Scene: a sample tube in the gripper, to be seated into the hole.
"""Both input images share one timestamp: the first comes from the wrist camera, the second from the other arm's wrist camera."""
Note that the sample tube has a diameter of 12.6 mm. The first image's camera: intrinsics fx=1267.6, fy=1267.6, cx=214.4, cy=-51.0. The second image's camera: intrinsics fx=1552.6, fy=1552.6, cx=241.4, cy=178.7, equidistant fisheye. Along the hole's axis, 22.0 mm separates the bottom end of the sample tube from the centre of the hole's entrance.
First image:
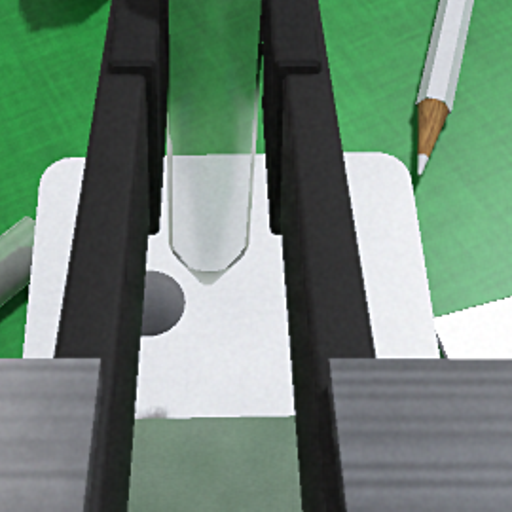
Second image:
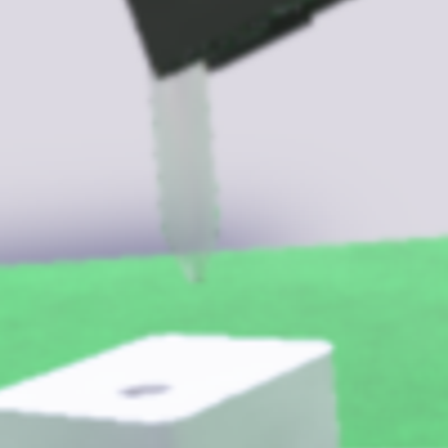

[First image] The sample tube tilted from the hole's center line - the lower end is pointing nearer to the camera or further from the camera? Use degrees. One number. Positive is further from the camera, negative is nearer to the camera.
-1
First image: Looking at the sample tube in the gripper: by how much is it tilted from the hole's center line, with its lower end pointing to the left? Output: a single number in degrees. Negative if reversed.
1
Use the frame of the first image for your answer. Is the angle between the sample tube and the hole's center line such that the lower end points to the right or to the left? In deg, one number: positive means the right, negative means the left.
-1
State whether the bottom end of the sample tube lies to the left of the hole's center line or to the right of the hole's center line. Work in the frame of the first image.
Right
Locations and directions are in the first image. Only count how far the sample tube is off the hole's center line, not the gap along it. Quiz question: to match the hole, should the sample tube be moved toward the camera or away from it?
Away from it
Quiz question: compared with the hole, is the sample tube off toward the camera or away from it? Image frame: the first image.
Toward it
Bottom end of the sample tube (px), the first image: [207, 277]
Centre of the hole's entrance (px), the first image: [148, 302]
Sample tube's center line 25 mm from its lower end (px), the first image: [210, 181]
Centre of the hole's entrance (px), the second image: [144, 390]
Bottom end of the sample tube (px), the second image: [195, 281]
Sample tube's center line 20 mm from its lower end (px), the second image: [187, 189]
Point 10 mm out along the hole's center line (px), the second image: [139, 345]
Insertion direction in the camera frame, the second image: [0.08, 0.99, 0.10]
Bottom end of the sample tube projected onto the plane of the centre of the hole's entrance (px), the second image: [204, 381]
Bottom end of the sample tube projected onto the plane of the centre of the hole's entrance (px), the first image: [208, 347]
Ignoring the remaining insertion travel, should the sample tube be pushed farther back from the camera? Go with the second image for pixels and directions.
No.
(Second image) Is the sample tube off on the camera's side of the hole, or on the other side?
the other side
